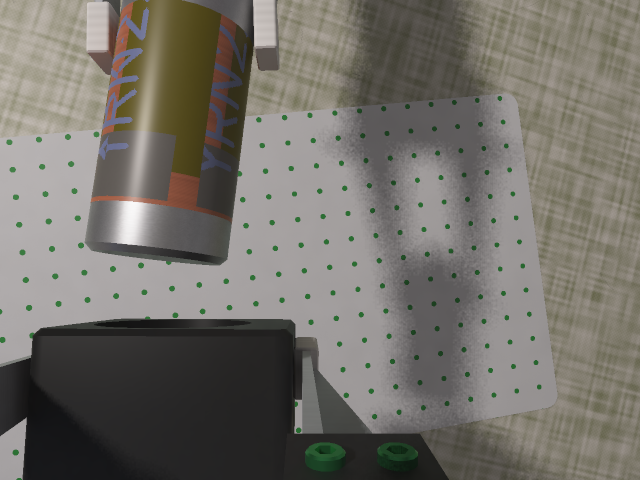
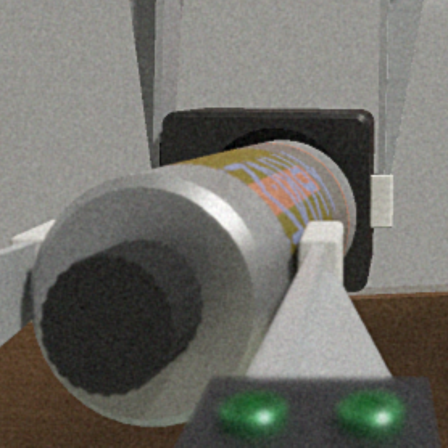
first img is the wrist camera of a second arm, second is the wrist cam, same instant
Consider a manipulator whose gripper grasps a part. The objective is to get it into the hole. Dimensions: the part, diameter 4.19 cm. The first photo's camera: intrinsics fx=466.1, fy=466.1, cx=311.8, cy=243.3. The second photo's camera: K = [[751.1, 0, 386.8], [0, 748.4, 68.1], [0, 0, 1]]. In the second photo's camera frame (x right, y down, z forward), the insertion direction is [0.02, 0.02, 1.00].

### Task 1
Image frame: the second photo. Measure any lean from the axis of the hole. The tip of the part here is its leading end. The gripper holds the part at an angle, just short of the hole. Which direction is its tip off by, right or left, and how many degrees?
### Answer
Right, 5.7 degrees
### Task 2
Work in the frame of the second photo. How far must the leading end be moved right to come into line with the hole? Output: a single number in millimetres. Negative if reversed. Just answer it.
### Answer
-6.4
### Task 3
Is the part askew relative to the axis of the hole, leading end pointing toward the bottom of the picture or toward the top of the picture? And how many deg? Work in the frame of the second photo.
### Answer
Down, 0.5 degrees
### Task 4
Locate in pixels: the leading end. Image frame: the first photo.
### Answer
[158, 258]
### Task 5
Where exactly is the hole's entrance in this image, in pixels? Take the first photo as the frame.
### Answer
[176, 323]
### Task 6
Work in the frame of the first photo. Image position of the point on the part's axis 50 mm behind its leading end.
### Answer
[179, 103]
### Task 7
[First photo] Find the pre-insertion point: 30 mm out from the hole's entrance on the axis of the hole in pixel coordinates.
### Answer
[179, 225]
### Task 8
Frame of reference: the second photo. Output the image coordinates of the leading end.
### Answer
[284, 213]
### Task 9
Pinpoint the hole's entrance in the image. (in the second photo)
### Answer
[274, 201]
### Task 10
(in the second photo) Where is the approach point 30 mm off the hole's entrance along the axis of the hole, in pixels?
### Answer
[254, 218]
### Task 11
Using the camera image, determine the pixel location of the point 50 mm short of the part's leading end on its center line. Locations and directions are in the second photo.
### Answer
[224, 251]
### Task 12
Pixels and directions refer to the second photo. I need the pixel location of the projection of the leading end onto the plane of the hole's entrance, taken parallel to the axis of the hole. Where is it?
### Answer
[294, 202]
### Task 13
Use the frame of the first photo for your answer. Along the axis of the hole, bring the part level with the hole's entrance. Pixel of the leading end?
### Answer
[155, 322]
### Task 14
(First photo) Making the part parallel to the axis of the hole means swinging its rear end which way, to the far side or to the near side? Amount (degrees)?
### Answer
Far side, 2.0 degrees
